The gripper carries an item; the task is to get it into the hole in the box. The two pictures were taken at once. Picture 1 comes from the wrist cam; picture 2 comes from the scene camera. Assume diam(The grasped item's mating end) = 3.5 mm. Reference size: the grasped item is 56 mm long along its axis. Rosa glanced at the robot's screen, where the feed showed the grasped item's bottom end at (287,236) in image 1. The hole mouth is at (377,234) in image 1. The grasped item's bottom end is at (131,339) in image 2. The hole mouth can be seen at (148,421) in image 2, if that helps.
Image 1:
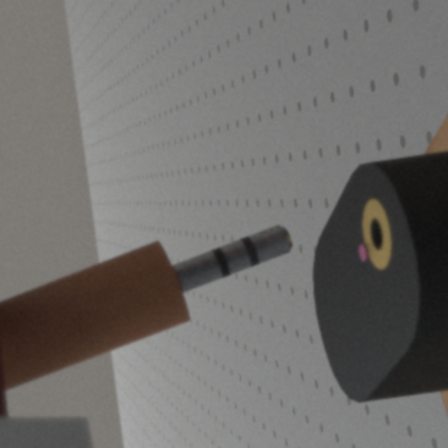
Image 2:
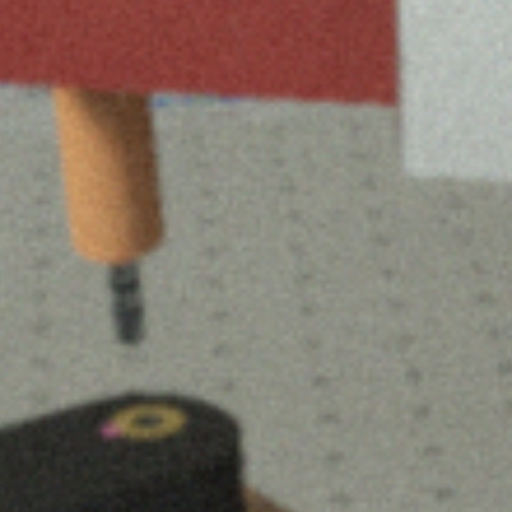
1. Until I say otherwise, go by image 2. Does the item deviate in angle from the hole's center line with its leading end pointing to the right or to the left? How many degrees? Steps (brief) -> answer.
Leading end at (131,339)
30 mm back along its center line: (104,112)
If it were straight, that would be at (115,84)
The difference has a component of 12.8 px to the left
At about 9.29 px/mm, that's 12.8 / 9.29 = 1.4 mm
Its tail end leans asin(1.4 / 30) = 3° that way, so its leading end points to the right
=> 3° right

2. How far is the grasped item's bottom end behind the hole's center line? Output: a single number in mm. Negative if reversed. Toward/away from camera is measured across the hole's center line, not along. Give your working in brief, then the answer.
Image 2: leading end at (131,339), hole at (148,421)
Image 1: leading end at (287,236), hole at (377,234)
Let g be the gap along the axis, d the offset away from image 2's camera, and s the offset to the right in image 2
s ≈ -1.4 mm
In image 2 it looks 9.3 mm out along the axis: 0.92 g + 0.4 d = 9.3
In image 1 it looks -1.2 mm across the axis (down is positive): -1.0 d + 0.08 s = -1.2
Solving: g = 9.6 mm, d = 1.1 mm
=> 1.1

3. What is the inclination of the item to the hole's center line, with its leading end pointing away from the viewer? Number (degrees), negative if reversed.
13
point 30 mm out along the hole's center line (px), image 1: (115,272)
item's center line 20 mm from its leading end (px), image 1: (124,299)
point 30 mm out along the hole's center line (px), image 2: (133,170)
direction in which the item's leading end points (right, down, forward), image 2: [0.07, 0.84, 0.53]
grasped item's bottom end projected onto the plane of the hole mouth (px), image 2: (135,418)
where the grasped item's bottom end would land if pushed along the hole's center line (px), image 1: (371,224)
